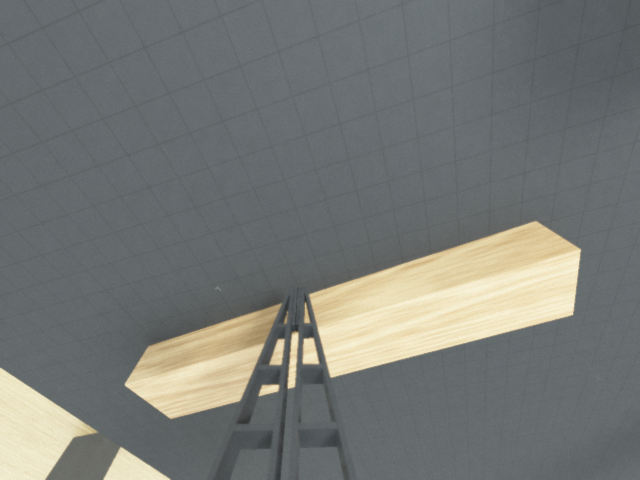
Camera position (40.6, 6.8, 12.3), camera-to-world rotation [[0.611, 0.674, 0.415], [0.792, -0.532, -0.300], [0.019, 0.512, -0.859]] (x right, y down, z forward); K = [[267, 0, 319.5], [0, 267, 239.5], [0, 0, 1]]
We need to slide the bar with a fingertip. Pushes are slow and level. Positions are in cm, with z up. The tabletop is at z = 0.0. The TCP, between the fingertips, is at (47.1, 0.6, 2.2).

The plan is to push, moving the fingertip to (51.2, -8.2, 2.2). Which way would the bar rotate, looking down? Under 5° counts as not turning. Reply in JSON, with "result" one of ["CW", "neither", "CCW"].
{"result": "CCW"}

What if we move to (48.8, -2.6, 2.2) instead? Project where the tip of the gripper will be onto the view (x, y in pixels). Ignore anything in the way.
(273, 336)

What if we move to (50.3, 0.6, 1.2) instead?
(335, 312)
